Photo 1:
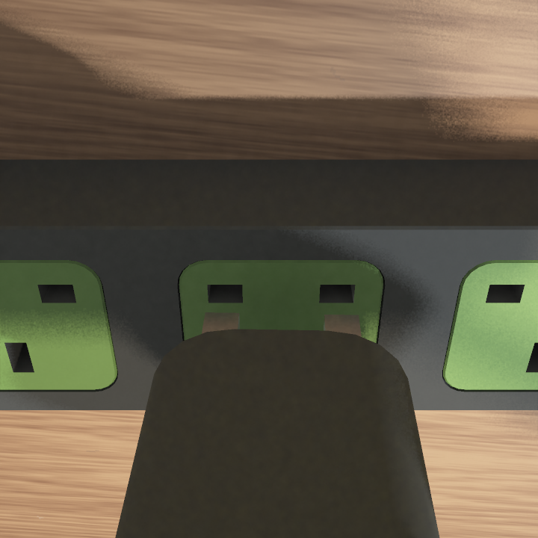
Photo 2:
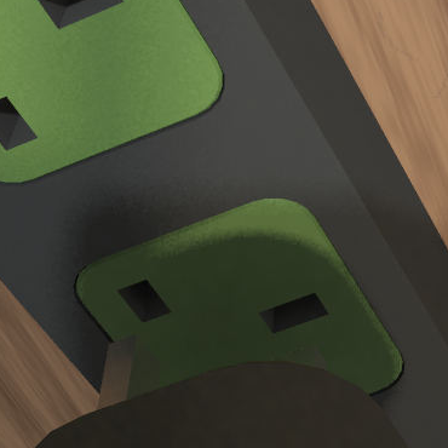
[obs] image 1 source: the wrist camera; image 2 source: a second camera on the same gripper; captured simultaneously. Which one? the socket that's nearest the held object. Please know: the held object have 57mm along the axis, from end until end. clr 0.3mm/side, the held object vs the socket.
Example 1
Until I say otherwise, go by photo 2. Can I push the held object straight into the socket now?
Yes. It's lined up and straight, so slide it straight in.
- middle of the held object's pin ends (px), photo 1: [281, 358]
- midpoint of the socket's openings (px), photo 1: [280, 330]
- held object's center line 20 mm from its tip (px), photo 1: [279, 438]
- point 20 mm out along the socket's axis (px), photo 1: [282, 402]
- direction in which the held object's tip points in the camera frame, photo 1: [0.03, -0.58, 0.82]
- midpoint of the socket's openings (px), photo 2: [244, 330]
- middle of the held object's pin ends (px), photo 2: [241, 378]
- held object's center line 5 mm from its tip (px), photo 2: [240, 410]
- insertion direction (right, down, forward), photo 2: [-0.04, -0.52, 0.86]
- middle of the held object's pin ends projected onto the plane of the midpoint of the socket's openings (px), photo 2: [244, 330]
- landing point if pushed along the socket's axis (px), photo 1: [280, 330]
